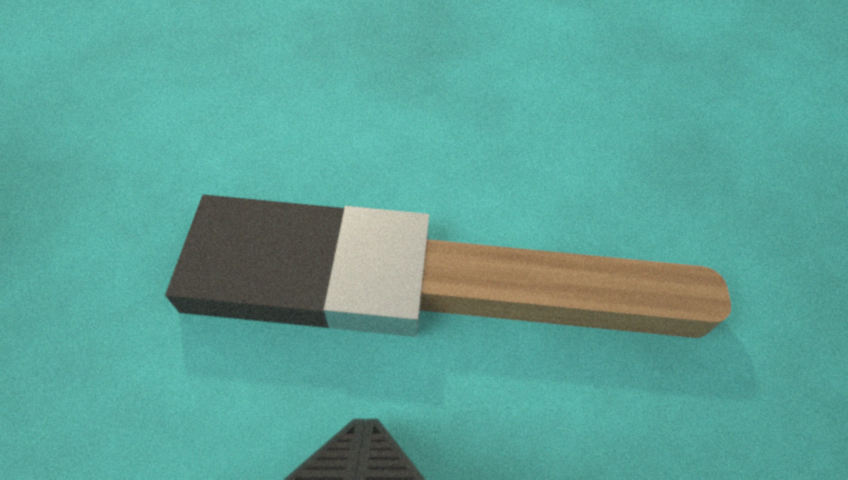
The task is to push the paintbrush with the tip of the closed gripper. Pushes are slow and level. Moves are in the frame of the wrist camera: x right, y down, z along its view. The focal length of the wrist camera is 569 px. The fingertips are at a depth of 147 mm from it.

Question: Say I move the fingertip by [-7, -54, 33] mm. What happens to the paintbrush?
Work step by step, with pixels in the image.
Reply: The push goes from [366, 438] to [354, 231].
In the image, it goes mostly up.
The center of mass is at [417, 274].
The push's line passes left of the center of mass.
Pushing up, left of the center of mass, turns it clockwise.
Answer: It slides, and turns clockwise by about 25° (seen from above).
